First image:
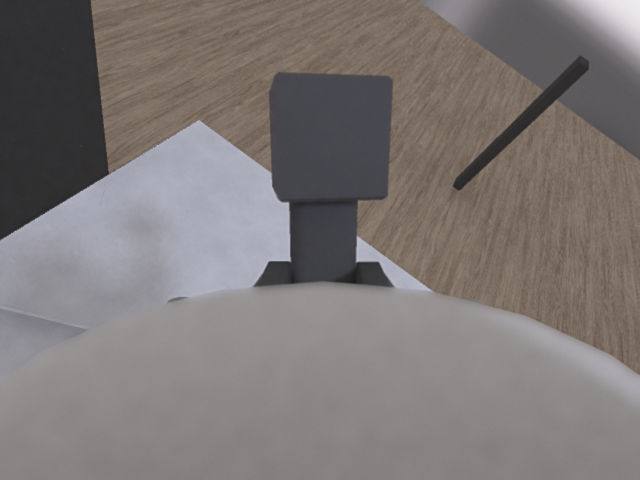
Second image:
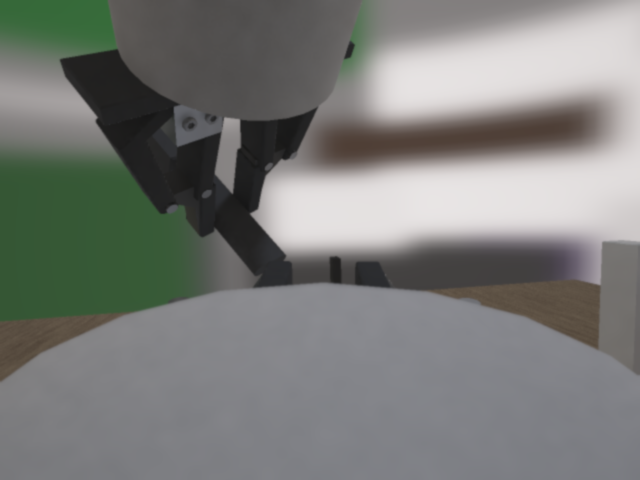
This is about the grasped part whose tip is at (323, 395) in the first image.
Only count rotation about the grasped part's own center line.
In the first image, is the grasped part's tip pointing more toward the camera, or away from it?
Away
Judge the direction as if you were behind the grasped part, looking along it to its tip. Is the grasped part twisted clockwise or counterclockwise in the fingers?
Counterclockwise
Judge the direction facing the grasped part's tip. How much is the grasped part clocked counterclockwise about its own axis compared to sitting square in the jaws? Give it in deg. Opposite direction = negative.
-11
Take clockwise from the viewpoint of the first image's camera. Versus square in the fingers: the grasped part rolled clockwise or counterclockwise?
Counterclockwise
